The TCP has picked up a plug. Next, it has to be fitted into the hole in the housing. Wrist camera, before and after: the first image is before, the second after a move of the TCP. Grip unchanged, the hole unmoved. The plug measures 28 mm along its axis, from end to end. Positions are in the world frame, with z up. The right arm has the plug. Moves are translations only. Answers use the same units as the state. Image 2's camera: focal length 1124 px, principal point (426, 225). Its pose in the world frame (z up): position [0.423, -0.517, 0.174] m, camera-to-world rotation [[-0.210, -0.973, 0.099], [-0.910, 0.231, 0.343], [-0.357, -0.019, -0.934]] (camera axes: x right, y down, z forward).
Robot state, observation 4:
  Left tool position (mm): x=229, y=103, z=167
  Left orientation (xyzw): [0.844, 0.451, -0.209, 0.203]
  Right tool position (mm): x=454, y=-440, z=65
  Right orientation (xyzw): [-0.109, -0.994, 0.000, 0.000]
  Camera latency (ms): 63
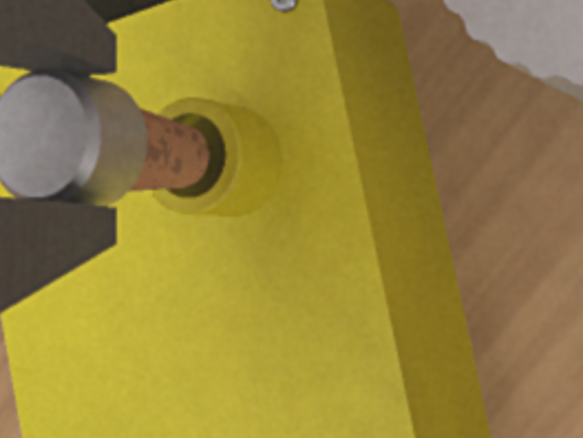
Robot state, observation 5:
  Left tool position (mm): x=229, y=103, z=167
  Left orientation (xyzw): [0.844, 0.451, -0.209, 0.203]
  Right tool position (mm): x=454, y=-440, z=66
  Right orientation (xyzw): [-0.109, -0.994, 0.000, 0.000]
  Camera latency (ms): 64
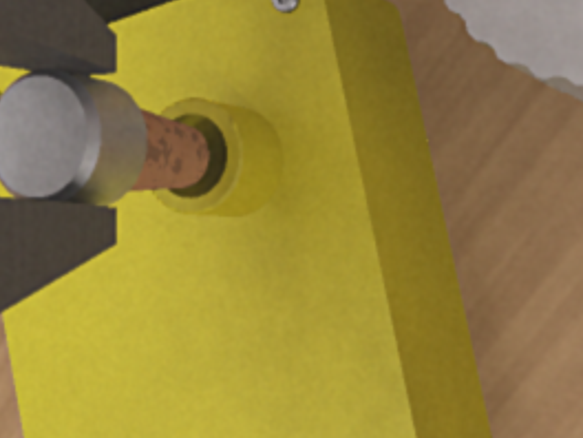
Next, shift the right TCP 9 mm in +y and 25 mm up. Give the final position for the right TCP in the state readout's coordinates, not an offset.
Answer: x=454, y=-431, z=91
